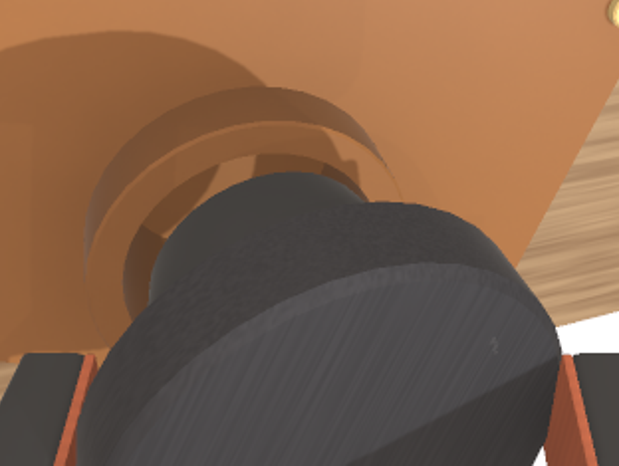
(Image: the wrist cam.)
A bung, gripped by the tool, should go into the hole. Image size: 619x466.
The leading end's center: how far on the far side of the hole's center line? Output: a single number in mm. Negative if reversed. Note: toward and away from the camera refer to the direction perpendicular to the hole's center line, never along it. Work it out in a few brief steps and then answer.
Leading end at (266, 268), hole at (256, 265)
Gap along the axis ≈ 9.1 mm
Pushed straight in, it lands at (252, 221)
Its miss has a component of 42.8 px toward the camera
Scale that way ≈ 6.33 px/mm
Offset = 42.8 / 6.33 = 6.8 mm
So: -6.8

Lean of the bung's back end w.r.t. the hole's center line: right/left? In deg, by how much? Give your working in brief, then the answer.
Leading end at (266, 268)
20 mm back along its center line: (324, 406)
If it were straight, that would be at (307, 401)
The difference has a component of 14.3 px right
At about 10.68 px/mm, that's 14.3 / 10.68 = 1.3 mm
Its back end leans asin(1.3 / 20) = 4° that way, so its leading end points left
So: right, 4 deg

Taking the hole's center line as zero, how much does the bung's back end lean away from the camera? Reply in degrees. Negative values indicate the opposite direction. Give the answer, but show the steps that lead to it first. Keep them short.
Leading end at (266, 268)
20 mm back along its center line: (324, 406)
If it were straight, that would be at (307, 401)
The difference has a component of 11.9 px away from the camera
At about 7.48 px/mm, that's 11.9 / 7.48 = 1.6 mm
Its back end leans asin(1.6 / 20) = 5° that way, so its leading end points toward the camera
So: 5
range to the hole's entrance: 11.8 cm
